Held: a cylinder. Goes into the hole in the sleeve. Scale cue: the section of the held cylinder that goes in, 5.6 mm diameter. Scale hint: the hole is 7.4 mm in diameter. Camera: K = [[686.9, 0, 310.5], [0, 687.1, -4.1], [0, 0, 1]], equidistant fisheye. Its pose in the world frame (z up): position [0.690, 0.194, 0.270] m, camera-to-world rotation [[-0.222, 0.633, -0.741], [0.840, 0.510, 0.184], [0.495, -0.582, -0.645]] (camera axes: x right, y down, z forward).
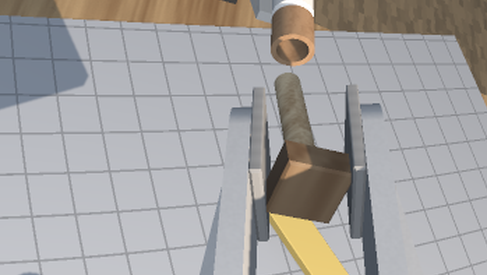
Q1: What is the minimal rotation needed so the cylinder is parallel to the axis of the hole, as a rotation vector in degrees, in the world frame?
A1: [-3, 14, 0]
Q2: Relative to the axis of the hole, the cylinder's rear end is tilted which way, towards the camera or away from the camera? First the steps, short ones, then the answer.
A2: If it were straight, the cylinder would be seen about 47° from end-on
It's seen about 35° from end-on
Its rear end leans 47 - 35 = 12° towards the camera, so its tip points away from the camera
Answer: towards
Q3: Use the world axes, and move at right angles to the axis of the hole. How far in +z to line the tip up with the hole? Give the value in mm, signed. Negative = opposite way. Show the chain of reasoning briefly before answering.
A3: Move right ≈ 1.2 mm, along [-0.24, 0.85, 0.47]
Move away from the camera ≈ -0.1 mm, along [0.02, 0.49, -0.87]
z: 1.2 × 0.47 + -0.1 × -0.87 = 0.7 mm
Answer: 0.7
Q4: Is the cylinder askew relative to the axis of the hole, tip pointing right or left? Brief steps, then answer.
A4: Tip at (287, 82)
30 mm back along its center line: (306, 176)
If it were straight, that would be at (286, 200)
The difference has a component of 19.4 px right
At about 5.5 px/mm, that's 19.4 / 5.5 = 3.5 mm
Its rear end leans asin(3.5 / 30) = 7° that way, so its tip points left
Answer: left
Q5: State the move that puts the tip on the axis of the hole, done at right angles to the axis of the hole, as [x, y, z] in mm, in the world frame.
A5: [-0.3, 1.0, 0.7]
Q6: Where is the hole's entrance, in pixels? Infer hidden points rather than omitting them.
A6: (292, 50)
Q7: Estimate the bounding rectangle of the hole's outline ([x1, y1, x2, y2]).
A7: [276, 38, 309, 62]
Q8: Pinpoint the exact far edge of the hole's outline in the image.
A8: (292, 62)
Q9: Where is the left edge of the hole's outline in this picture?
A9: (276, 50)
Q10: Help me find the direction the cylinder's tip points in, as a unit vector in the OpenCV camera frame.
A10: [-0.14, -0.45, 0.88]
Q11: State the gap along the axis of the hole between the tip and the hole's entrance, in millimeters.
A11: 9.8
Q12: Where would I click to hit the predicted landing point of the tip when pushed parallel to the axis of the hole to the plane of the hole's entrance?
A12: (287, 50)
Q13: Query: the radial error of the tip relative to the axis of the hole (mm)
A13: 1.2
